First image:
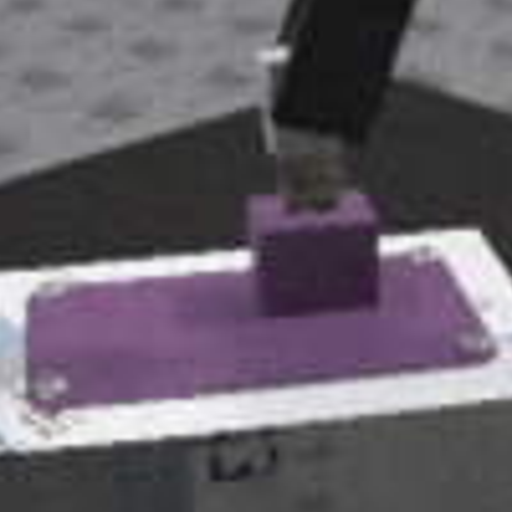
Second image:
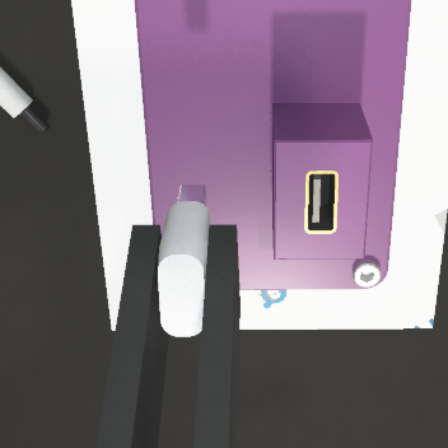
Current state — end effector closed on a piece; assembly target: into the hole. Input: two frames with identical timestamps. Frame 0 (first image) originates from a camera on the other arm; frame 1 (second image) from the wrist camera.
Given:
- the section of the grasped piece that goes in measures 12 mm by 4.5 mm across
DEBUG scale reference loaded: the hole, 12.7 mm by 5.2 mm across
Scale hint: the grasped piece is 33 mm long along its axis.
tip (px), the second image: (194, 215)
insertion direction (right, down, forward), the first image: [0.01, 0.93, 0.36]
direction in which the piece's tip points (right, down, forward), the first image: [0.12, 0.92, 0.36]

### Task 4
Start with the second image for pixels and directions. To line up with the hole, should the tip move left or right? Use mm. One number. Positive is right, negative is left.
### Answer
24.1

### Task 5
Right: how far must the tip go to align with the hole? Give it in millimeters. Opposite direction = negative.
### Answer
24.1
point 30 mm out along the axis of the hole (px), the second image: (334, 283)
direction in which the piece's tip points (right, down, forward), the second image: [-0.04, -0.38, 0.92]

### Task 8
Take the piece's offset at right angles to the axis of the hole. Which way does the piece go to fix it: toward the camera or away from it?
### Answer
Away from the camera, 3.5 mm.

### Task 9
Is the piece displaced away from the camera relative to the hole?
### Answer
No
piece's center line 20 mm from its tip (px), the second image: (187, 260)
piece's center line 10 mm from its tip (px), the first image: (306, 156)
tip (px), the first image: (313, 201)
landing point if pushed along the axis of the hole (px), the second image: (199, 187)
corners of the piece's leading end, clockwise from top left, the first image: (283, 203), (339, 192), (343, 200), (286, 211)
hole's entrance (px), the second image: (321, 202)

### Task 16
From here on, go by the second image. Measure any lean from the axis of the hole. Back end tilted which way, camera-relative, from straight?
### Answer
Toward the camera.

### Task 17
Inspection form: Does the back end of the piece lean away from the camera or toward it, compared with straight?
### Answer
The back end leans 6° toward the camera.
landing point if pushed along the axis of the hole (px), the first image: (314, 255)
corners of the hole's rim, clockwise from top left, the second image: (309, 173), (335, 173), (333, 230), (307, 231)
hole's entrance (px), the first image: (311, 208)
